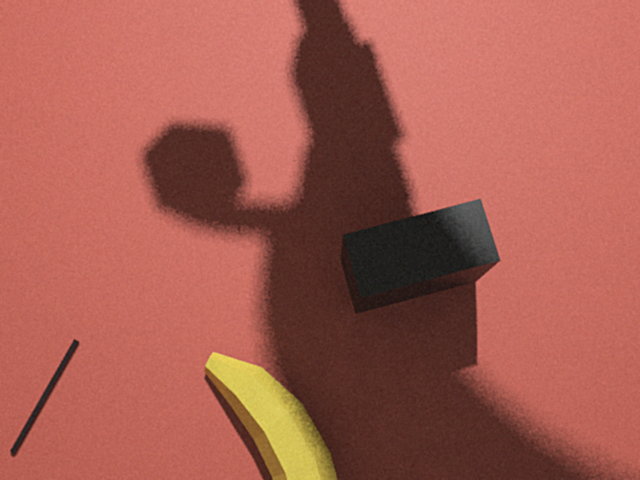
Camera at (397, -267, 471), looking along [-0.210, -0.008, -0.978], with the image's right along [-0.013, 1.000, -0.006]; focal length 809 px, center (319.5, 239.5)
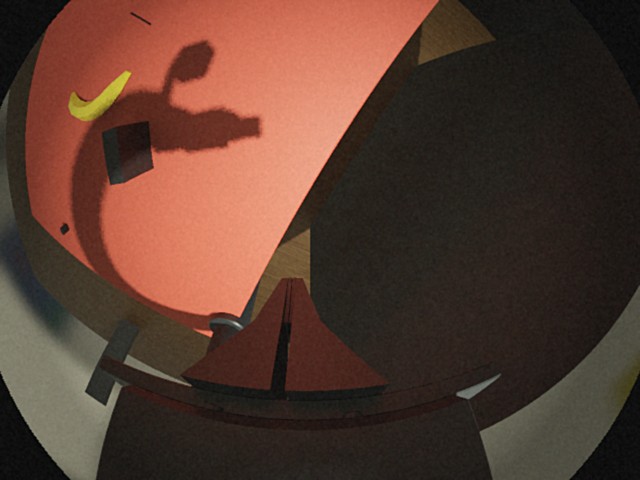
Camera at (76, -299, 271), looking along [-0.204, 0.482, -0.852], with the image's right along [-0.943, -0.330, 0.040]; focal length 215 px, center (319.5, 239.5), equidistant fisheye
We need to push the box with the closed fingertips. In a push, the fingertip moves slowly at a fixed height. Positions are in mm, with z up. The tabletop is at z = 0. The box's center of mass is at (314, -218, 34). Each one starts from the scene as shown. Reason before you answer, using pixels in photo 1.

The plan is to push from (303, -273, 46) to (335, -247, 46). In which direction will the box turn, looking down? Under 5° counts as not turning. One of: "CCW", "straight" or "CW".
Center of mass: (414, 259)
Path: (314, 233) to (363, 293)
Looking along the push, its line passes 35 mm right of the center of mass.
Pushing on the right turns it counterclockwise.
Answer: CCW

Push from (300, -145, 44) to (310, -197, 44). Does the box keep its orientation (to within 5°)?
Center of mass: (414, 259)
Path: (551, 231) to (456, 249)
The line of the push goes through the center of mass.
That leaves almost no lever to turn it.
Answer: Yes.

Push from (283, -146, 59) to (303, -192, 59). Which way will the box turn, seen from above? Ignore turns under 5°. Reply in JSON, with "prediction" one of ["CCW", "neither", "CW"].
Center of mass: (414, 259)
Path: (555, 193) to (470, 229)
The line of the push goes through the center of mass.
That leaves almost no lever to turn it.
Answer: {"prediction": "neither"}

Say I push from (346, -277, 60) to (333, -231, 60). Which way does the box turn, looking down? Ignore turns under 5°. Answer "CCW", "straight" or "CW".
Center of mass: (414, 259)
Path: (304, 310) to (395, 286)
Looking along the push, its line passes 15 mm right of the center of mass.
Pushing on the right turns it counterclockwise.
Answer: CCW
